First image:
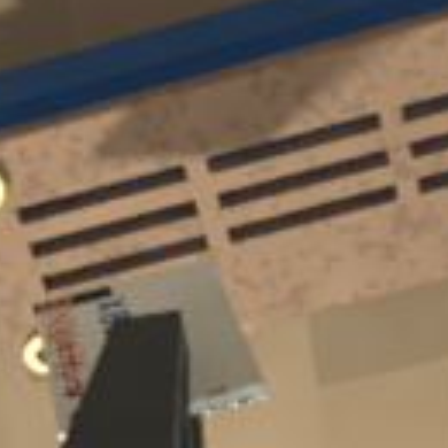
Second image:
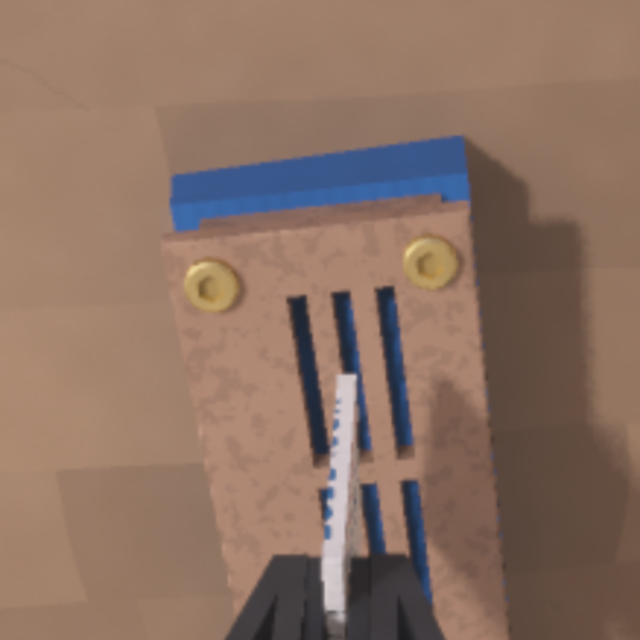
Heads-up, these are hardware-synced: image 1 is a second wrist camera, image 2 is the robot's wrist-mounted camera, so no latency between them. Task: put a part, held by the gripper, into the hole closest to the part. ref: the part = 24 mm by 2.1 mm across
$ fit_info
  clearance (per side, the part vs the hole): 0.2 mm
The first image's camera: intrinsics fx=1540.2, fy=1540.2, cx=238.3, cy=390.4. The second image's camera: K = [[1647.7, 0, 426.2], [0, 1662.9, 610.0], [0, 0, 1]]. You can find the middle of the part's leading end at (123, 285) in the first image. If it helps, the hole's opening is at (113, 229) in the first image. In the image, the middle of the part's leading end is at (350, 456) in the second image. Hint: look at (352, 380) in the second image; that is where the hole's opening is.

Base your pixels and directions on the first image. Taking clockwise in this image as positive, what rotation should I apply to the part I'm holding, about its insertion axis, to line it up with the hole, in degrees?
-6°
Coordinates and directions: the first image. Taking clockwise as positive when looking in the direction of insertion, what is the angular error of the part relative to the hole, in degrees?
6°
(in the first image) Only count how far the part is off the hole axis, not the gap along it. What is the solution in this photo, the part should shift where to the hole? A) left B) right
A
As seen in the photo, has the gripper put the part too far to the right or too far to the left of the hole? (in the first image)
It has put it too far to the right.
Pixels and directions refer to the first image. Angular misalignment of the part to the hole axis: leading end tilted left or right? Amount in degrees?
Left, 9 degrees
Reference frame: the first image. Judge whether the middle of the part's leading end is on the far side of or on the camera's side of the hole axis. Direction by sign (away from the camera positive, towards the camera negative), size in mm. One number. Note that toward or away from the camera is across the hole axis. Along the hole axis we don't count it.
0
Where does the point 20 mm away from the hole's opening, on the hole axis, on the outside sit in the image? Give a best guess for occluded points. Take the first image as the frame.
(109, 297)
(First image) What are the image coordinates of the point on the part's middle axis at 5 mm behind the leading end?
(128, 303)
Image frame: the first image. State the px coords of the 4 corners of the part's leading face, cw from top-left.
(31, 299), (210, 256), (213, 270), (35, 313)
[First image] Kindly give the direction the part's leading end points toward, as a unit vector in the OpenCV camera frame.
[-0.21, -0.52, 0.83]
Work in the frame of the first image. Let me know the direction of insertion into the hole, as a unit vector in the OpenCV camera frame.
[-0.05, -0.53, 0.85]
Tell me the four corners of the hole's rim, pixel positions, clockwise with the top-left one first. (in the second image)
(330, 292), (350, 290), (374, 462), (355, 464)
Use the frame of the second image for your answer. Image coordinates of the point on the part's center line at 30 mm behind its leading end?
(337, 631)
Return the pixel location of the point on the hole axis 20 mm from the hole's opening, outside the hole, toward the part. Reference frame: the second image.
(349, 456)
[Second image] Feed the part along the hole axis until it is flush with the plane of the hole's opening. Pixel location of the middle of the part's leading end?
(352, 392)
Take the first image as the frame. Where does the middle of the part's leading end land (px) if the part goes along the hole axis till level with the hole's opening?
(125, 227)
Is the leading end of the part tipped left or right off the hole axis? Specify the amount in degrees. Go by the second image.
Right, 1 degree
